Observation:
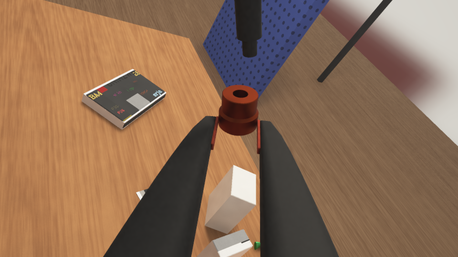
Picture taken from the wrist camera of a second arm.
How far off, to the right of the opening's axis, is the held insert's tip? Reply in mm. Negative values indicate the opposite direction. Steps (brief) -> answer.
Tip at (249, 54), opening at (240, 93)
Gap along the axis ≈ 24.8 mm
Pushed straight in, it lands at (245, 93)
Its miss has a component of 5.4 px to the right
Scale that way ≈ 1.67 px/mm
Offset = 5.4 / 1.67 = 3.2 mm
Answer: +3.2
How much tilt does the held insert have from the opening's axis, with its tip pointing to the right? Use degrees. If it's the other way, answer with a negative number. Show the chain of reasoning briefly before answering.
Tip at (249, 54)
20 mm back along its center line: (248, 17)
If it were straight, that would be at (253, 17)
The difference has a component of 5.3 px to the left
At about 1.97 px/mm, that's 5.3 / 1.97 = 2.7 mm
Its back end leans asin(2.7 / 20) = 8° that way, so its tip points to the right
Answer: +8
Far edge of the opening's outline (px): (240, 89)
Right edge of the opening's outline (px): (247, 94)
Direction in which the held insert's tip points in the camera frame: [0.09, 0.78, 0.61]
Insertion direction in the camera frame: [-0.05, 0.79, 0.62]
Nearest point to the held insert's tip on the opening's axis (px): (243, 54)
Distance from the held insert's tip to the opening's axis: 3.3 mm
